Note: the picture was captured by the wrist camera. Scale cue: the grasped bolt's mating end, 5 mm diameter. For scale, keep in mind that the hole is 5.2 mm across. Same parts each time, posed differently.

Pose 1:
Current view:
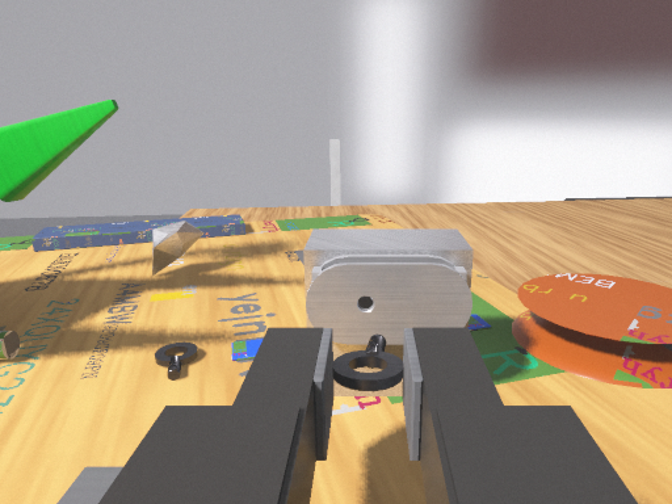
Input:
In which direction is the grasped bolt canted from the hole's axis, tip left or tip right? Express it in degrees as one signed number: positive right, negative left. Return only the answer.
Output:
9
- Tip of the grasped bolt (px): (377, 342)

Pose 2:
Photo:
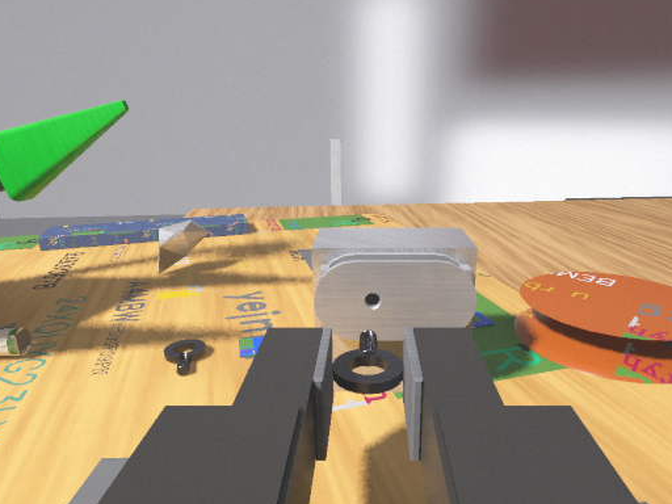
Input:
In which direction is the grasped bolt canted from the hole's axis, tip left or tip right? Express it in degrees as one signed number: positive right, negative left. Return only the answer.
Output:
0
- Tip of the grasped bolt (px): (368, 337)

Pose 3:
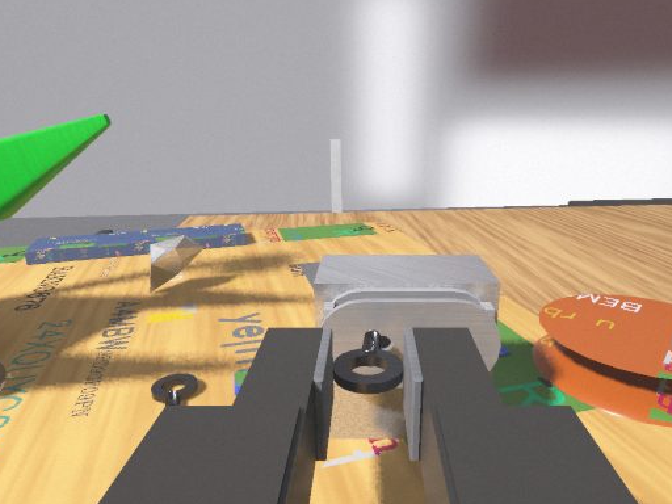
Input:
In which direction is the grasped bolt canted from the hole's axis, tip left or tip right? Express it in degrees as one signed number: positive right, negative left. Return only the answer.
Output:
4
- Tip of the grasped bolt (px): (372, 337)
